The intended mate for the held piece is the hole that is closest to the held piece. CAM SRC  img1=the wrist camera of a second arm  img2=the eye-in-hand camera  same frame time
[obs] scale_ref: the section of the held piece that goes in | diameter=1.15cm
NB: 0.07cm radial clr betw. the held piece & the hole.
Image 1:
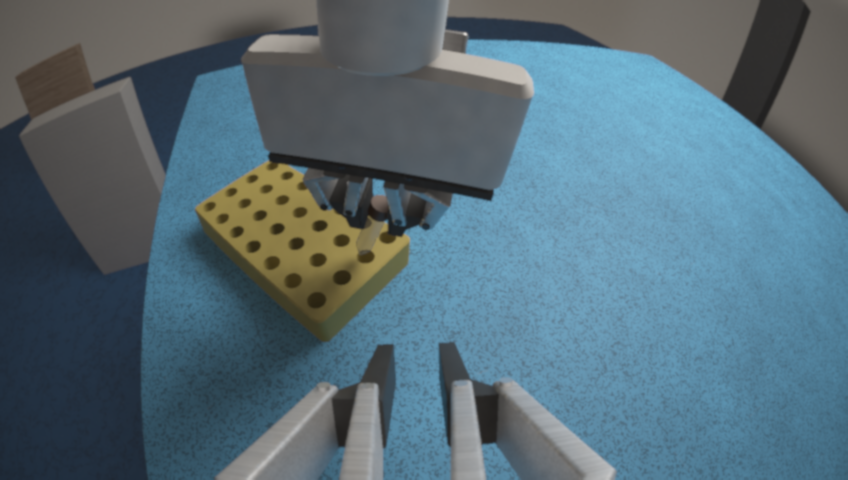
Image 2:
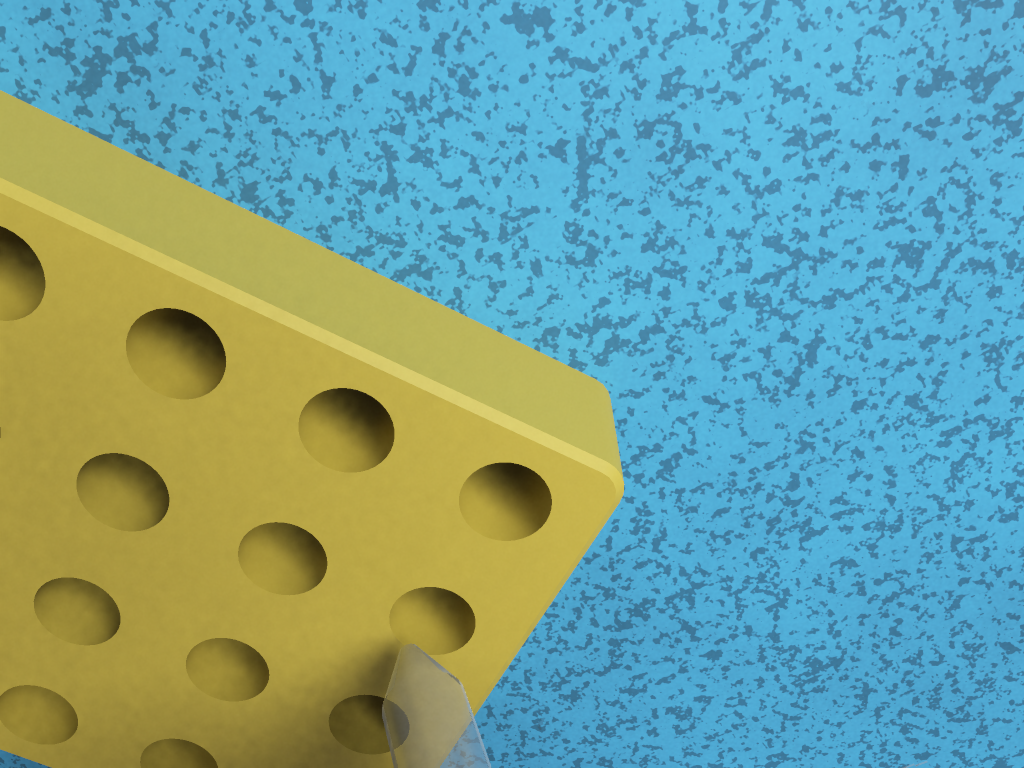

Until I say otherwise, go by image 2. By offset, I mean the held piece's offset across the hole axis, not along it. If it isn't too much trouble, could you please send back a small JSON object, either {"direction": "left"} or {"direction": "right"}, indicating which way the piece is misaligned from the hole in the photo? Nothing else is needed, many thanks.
{"direction": "left"}
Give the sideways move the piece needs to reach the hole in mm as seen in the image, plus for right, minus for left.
+3 mm
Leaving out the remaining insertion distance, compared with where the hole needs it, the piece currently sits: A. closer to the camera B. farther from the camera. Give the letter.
B
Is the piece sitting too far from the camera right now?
Yes
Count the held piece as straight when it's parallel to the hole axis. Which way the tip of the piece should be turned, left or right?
It should be turned to the right.
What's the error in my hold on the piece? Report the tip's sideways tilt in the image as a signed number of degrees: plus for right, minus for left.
-18°
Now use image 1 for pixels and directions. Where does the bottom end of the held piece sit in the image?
(360, 253)
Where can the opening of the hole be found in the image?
(365, 256)
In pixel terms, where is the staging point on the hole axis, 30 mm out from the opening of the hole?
(363, 225)
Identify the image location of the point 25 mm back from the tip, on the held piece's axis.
(370, 231)
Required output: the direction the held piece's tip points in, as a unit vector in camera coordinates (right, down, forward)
[-0.38, 0.58, 0.72]
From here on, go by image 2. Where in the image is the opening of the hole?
(432, 621)
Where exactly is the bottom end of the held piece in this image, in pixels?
(408, 651)
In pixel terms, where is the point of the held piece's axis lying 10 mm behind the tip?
(423, 702)
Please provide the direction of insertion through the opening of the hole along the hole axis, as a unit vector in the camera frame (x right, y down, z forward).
[0.03, -0.43, 0.90]
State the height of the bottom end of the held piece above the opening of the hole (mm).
4
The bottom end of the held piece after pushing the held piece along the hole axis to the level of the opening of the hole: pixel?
(412, 630)
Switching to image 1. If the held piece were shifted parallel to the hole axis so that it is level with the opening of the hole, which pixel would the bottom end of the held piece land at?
(360, 257)
